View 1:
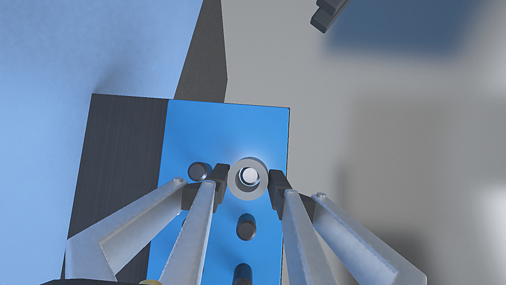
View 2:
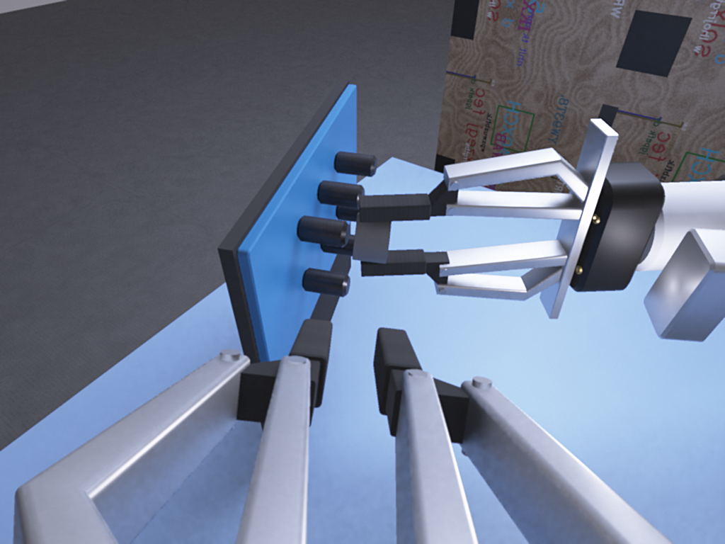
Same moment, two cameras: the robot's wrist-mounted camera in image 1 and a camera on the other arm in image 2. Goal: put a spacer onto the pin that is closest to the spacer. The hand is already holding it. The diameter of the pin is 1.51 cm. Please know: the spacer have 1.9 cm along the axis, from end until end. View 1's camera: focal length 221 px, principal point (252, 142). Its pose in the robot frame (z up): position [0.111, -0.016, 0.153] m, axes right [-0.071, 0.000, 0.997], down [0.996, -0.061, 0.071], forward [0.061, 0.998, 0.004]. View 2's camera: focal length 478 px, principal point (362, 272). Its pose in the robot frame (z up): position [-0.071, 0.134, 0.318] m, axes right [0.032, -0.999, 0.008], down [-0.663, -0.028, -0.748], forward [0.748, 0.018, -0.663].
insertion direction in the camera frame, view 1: [-0.01, 0.13, 0.99]
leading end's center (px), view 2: (355, 236)
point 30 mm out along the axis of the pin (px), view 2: (399, 242)
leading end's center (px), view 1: (250, 175)
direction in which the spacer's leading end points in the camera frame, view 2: [-0.99, -0.12, -0.01]
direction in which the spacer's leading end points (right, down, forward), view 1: [0.08, -0.01, 1.00]
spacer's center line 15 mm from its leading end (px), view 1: (248, 178)
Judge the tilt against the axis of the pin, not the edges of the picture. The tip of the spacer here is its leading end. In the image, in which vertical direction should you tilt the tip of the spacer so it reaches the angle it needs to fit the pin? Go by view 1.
Down
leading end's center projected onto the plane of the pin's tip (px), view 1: (250, 174)
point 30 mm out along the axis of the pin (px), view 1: (250, 176)
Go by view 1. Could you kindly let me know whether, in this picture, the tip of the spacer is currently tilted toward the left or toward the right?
The tip is tilted toward the right.
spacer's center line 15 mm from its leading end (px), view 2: (381, 239)
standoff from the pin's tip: 4.4 mm
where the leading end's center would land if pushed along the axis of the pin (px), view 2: (347, 235)
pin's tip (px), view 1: (250, 175)
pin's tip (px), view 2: (347, 234)
